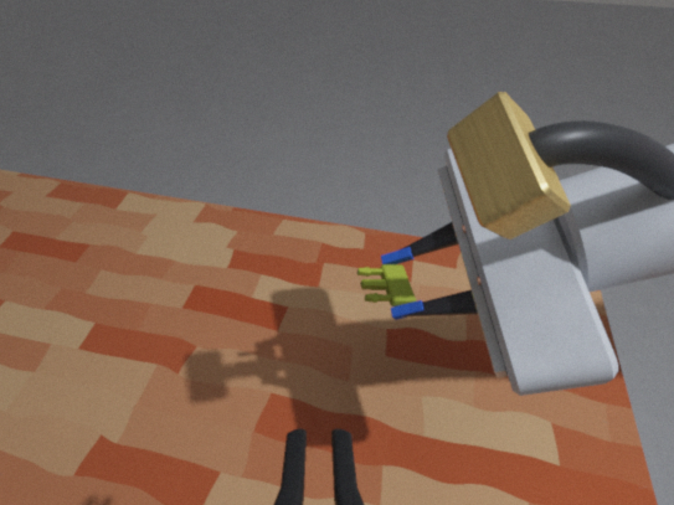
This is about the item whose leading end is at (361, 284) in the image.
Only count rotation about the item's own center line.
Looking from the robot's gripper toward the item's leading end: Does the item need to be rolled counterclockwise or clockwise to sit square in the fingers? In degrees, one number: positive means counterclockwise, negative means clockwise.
15.1

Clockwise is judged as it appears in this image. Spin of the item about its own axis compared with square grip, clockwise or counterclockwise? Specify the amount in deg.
15.1° counterclockwise

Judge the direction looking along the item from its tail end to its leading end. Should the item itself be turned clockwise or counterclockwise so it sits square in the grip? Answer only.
counterclockwise

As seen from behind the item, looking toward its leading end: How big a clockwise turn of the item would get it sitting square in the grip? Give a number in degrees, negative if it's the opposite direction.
-15.1
